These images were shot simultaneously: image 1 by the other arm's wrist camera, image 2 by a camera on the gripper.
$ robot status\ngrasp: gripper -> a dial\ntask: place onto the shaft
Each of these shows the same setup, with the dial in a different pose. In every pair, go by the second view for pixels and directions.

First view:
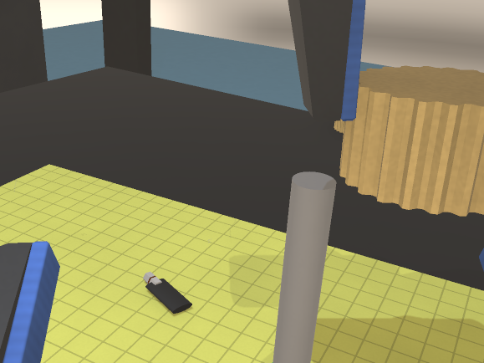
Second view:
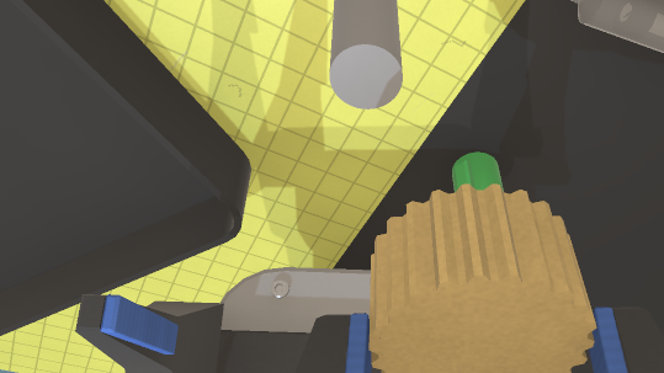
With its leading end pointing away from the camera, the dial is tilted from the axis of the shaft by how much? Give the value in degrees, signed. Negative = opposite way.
3
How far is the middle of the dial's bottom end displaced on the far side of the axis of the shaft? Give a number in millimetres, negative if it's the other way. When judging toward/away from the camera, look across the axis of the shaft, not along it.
23

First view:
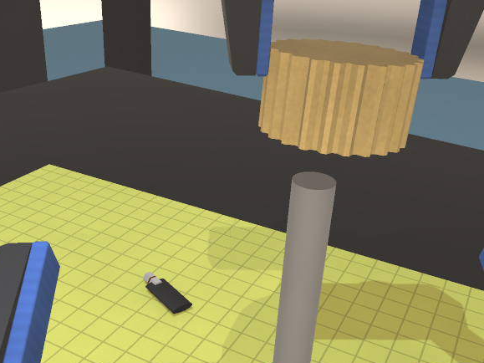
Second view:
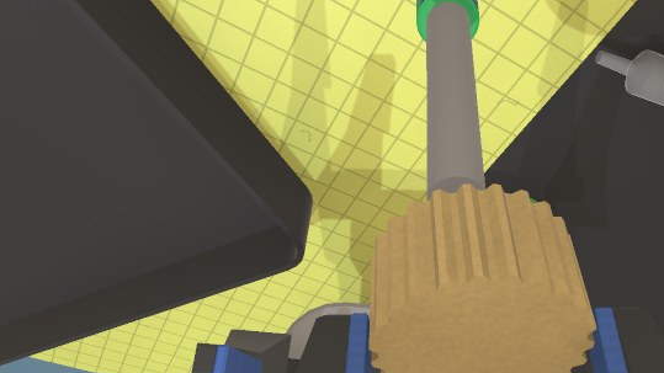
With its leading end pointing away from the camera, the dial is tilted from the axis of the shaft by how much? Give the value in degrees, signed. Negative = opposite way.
3
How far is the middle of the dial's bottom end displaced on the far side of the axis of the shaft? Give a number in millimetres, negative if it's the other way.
2
